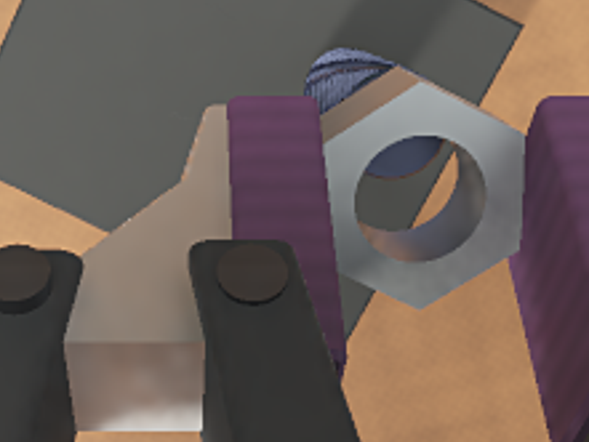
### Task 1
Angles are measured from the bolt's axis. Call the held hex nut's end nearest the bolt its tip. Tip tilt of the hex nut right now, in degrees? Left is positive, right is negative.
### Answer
+3°
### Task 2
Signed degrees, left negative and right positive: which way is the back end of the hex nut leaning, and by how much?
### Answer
+3°
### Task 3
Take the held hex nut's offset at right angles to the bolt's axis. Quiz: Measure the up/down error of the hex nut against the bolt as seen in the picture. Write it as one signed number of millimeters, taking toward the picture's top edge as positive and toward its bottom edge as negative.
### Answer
-3.8 mm
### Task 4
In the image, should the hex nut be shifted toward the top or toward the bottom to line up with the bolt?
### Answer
Toward the top
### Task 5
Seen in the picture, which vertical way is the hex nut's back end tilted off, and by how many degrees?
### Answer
Down, 5°
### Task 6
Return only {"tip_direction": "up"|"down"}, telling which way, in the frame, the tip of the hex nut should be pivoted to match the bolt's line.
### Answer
{"tip_direction": "down"}
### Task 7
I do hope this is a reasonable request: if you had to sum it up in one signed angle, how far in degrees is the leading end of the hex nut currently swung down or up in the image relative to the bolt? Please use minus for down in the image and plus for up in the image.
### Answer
+5°
